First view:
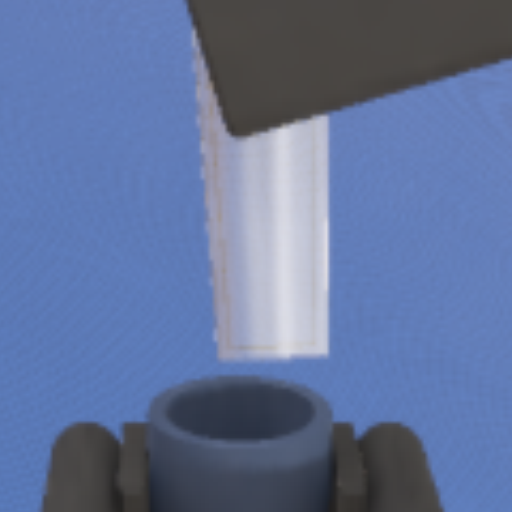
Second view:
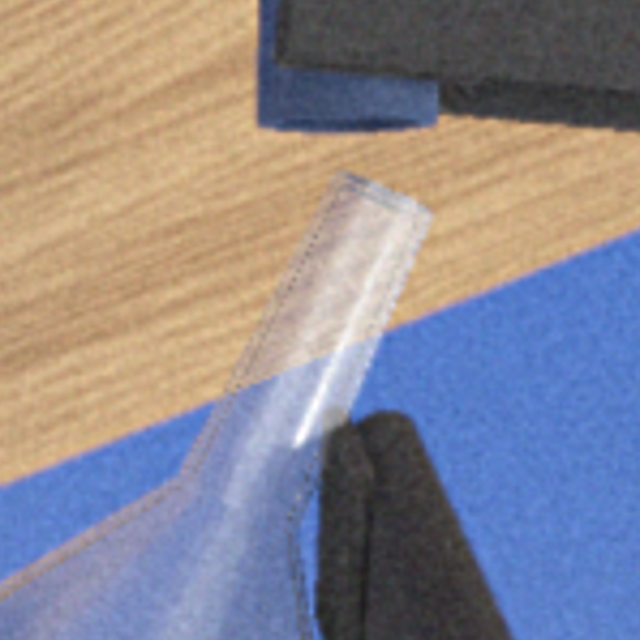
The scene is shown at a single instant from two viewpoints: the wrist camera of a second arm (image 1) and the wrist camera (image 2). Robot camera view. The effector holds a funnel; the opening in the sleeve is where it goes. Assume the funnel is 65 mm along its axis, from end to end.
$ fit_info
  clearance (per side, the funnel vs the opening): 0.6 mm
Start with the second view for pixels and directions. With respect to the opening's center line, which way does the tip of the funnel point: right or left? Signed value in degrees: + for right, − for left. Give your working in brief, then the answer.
Tip at [384, 191]
30 mm back along its center line: [213, 555]
If it were straight, that would be at [381, 594]
The difference has a component of 168.4 px left
At about 13.47 px/mm, that's 168.4 / 13.47 = 12.5 mm
Its back end leans asin(12.5 / 30) = 25° that way, so its tip points right
So: 25
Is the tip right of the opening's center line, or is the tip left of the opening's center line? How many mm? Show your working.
Tip at [384, 191], opening at [346, 124]
Gap along the axis ≈ 5.2 mm
Pushed straight in, it lands at [385, 121]
Its miss has a component of 39.2 px right
Scale that way ≈ 13.6 px/mm
Offset = 39.2 / 13.6 = 2.9 mm
So: 2.9 mm right
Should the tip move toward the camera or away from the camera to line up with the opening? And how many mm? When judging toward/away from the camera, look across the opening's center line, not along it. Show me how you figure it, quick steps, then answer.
The second view: tip at [384, 191], opening at [346, 124]
The first view: tip at [273, 358], opening at [240, 410]
Let g be the gap along the axis, d the offset away from the second view's camera, and s the offset to the right in the second view
s ≈ 2.9 mm
In the second view it looks 4.9 mm out along the axis: 0.99 g + 0.11 d = 4.9
In the first view it looks 2.3 mm across the axis (right is positive): -0.99 d + 0.14 s = 2.3
Solving: g = 5.2 mm, d = -1.9 mm
So: 1.9 mm away
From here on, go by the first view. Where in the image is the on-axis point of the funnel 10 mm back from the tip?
[267, 216]
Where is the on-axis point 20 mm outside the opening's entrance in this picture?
[243, 143]
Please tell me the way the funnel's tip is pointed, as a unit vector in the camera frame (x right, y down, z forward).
[0.04, 1.00, 0.01]
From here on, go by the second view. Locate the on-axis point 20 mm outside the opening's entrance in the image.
[344, 390]
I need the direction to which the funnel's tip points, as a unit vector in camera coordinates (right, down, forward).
[0.42, -0.91, -0.08]
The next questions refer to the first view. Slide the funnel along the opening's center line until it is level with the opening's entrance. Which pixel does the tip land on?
[271, 425]
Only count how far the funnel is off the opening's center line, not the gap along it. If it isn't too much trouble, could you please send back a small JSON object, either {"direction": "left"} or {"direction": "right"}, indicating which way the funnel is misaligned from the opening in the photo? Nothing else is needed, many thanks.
{"direction": "right"}
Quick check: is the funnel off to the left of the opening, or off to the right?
It's off to the right.
